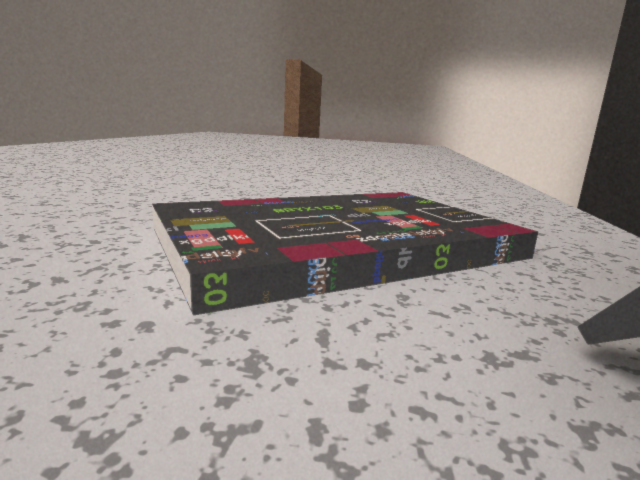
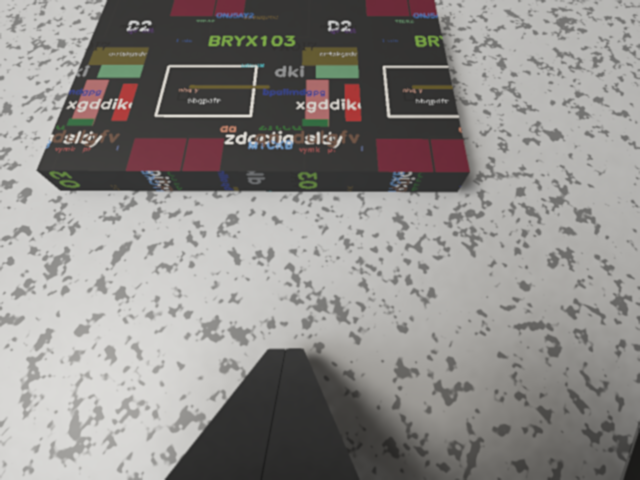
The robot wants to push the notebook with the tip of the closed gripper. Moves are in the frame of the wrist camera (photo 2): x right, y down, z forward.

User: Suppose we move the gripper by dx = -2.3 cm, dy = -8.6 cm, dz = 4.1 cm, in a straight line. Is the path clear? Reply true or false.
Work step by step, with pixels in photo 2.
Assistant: Path of the gripper's tip: (286, 353) to (237, 107)
Height above the table: 0.7 cm to 0.7 cm
After 6.1 cm, a finger hits the notebook at (263, 177).
Answer: false
